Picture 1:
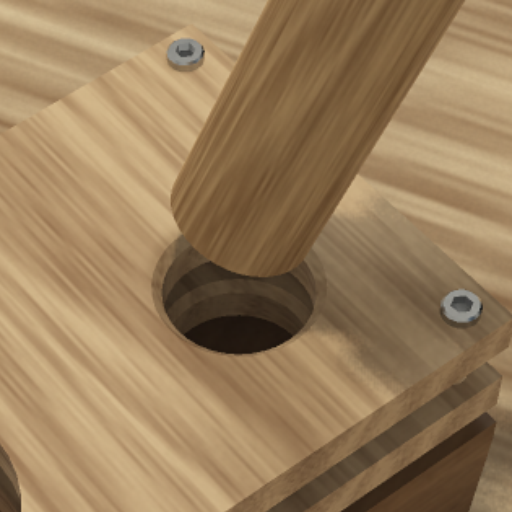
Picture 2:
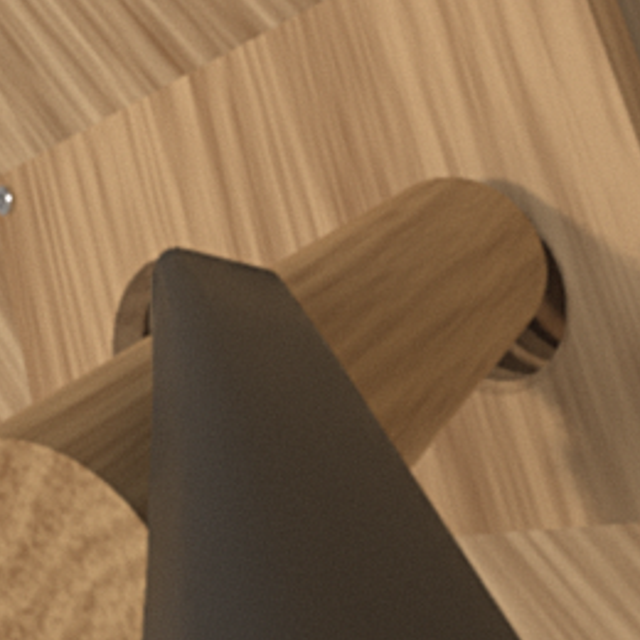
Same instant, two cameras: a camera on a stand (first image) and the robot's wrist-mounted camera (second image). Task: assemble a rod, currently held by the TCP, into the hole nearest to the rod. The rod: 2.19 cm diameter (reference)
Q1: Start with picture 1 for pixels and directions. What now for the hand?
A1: Swing the rod's tail end 21 degrees left and 2 degrees toward the camera, pivoting on its tip. Shift the rod 5.8 mm toward the camera. Then push it straight in.
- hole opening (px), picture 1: (239, 285)
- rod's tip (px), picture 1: (241, 216)
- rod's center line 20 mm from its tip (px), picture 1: (294, 123)
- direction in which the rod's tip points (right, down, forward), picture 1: [-0.31, 0.53, 0.79]
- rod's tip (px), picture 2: (455, 263)
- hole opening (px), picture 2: (482, 294)
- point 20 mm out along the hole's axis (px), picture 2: (384, 316)
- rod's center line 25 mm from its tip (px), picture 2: (392, 316)
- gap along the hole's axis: 8.7 mm
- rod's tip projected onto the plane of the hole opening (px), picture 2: (495, 255)
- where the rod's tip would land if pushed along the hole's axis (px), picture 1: (241, 254)
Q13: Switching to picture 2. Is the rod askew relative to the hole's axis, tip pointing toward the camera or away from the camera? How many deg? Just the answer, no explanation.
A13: away, 18 degrees
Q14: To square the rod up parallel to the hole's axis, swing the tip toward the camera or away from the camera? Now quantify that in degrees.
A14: toward, 18 degrees
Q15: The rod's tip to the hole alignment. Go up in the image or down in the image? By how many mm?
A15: down, 4.5 mm
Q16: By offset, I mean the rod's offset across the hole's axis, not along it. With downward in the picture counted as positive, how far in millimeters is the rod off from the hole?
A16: -4.5 mm
